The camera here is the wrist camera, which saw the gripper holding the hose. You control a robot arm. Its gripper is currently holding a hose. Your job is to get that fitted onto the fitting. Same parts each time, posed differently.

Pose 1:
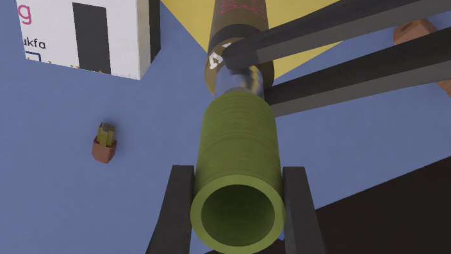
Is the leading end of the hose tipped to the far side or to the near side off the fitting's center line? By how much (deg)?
0.0°

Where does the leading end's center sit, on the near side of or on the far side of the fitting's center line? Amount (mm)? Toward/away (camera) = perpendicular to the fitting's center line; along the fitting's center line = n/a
0.0 mm
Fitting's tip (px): (239, 105)
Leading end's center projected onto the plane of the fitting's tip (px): (239, 105)

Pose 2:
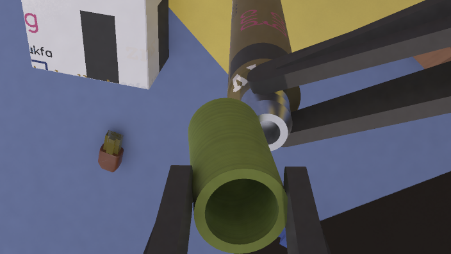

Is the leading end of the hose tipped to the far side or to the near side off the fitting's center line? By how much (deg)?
4.2° to the far side

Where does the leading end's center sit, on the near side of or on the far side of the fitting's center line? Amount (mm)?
1.2 mm to the near side
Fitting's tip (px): (266, 132)
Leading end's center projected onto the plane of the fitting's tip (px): (224, 128)

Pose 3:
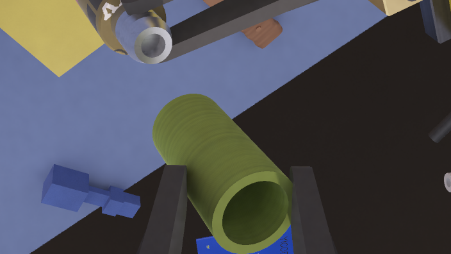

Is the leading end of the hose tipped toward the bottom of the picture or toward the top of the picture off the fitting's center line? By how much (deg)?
0.6° down

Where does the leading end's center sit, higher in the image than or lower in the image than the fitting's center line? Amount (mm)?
11.6 mm lower
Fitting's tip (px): (153, 45)
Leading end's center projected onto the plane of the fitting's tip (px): (157, 87)

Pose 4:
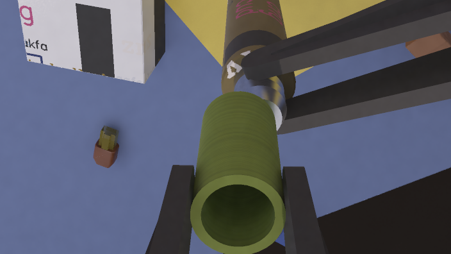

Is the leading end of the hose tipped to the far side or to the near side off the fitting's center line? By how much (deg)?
0.0°

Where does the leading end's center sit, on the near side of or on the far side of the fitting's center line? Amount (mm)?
1.2 mm to the far side
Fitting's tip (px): (260, 118)
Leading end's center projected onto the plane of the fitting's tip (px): (238, 123)

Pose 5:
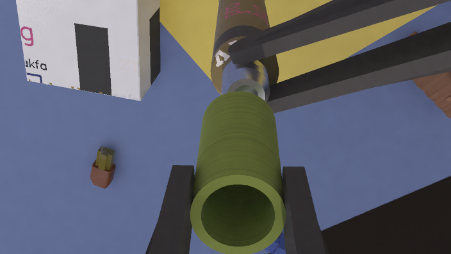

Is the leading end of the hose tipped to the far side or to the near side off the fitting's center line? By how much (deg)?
3.6° to the near side

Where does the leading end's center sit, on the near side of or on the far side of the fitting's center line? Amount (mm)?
1.0 mm to the far side
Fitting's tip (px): (245, 97)
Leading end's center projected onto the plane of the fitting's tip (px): (238, 100)

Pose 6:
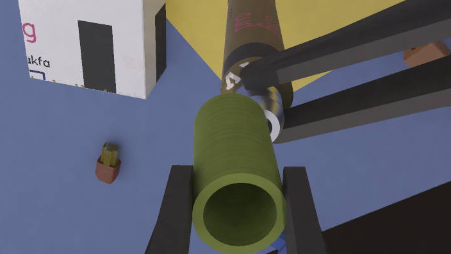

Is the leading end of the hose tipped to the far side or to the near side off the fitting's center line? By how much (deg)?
0.5° to the near side

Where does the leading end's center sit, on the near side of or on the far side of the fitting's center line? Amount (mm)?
1.7 mm to the near side
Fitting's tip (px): (258, 127)
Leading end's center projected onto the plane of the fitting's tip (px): (230, 121)

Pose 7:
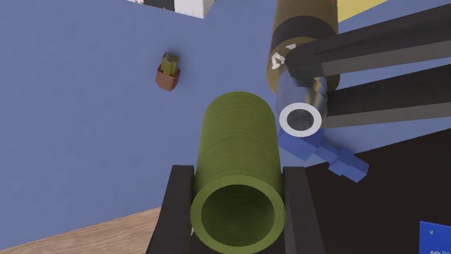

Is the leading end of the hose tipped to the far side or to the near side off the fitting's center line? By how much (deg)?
10.0° to the far side
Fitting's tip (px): (300, 120)
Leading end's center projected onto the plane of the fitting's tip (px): (241, 112)

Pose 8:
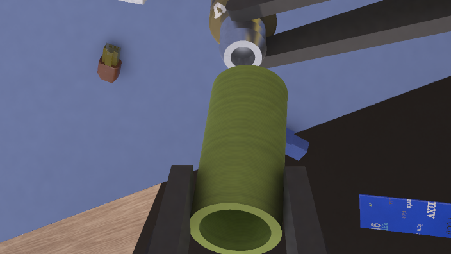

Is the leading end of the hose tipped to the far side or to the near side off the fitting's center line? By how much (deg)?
11.8° to the near side

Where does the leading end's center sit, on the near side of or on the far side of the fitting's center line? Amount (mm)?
4.0 mm to the near side
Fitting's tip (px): (242, 57)
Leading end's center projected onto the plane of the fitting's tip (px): (249, 43)
